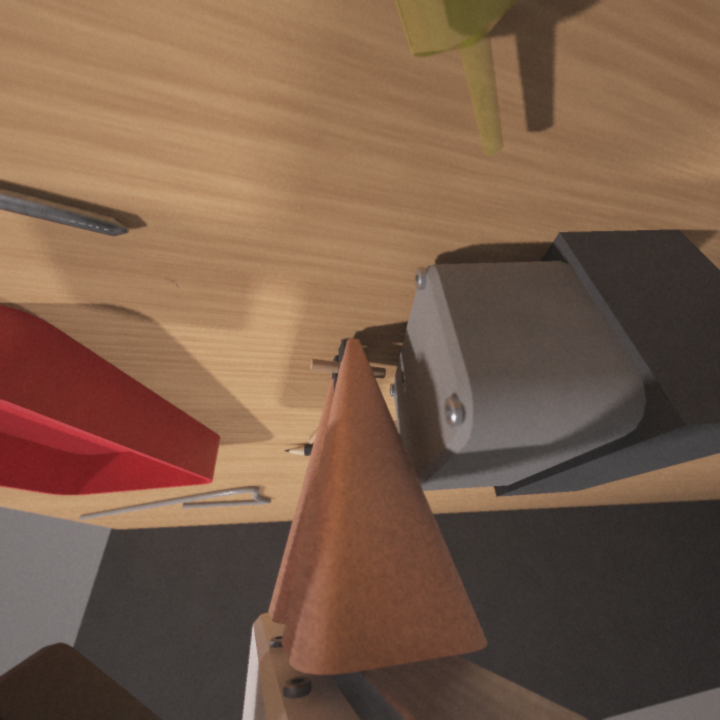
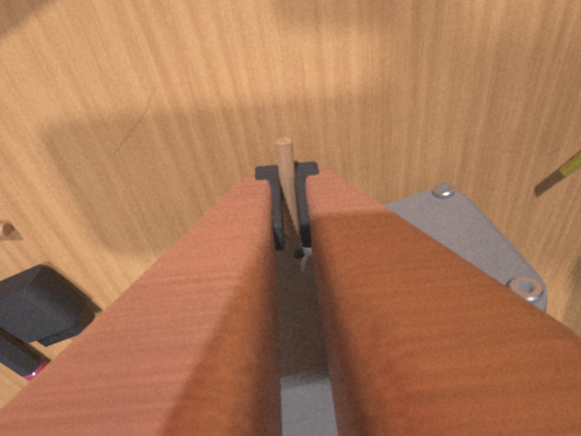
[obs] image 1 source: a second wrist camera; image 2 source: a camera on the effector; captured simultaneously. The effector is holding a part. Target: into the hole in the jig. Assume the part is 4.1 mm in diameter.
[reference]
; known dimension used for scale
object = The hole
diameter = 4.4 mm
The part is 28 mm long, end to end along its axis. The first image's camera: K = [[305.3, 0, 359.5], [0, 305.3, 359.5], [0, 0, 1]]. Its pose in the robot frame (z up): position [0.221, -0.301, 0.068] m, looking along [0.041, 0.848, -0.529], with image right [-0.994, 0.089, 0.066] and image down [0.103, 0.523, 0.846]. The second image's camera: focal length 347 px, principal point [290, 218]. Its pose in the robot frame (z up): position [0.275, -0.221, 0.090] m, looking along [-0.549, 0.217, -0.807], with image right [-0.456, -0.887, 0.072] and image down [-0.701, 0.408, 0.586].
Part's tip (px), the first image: [384, 373]
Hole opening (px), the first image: [402, 376]
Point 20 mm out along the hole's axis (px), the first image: [350, 379]
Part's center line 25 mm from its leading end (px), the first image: [319, 365]
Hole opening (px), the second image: [300, 252]
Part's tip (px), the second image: [292, 232]
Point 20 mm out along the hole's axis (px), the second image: [274, 201]
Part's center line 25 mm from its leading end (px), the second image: [284, 152]
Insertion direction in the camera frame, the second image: [0.35, 0.74, 0.57]
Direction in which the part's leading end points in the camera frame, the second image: [0.07, 0.82, 0.57]
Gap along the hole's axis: 6.8 mm
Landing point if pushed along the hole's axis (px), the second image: [300, 248]
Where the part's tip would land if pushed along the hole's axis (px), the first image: [401, 372]
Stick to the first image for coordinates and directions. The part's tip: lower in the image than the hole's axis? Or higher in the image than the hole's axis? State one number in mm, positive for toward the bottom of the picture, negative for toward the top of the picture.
-1.6
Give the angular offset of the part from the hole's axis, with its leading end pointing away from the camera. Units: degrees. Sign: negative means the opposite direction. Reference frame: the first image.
+14
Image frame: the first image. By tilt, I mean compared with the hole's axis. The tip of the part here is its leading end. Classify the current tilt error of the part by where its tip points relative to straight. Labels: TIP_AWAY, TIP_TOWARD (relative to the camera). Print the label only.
TIP_AWAY
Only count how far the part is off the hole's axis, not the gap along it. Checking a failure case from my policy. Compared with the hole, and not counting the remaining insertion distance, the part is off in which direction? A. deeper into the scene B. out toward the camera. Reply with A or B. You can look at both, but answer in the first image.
A
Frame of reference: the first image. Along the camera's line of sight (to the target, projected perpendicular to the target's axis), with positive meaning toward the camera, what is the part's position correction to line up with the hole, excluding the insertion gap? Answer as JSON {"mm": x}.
{"mm": 0.8}
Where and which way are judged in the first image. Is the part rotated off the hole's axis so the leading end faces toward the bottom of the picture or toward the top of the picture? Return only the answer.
Down
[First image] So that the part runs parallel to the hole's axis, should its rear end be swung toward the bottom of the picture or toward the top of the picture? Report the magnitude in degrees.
Down, 9°
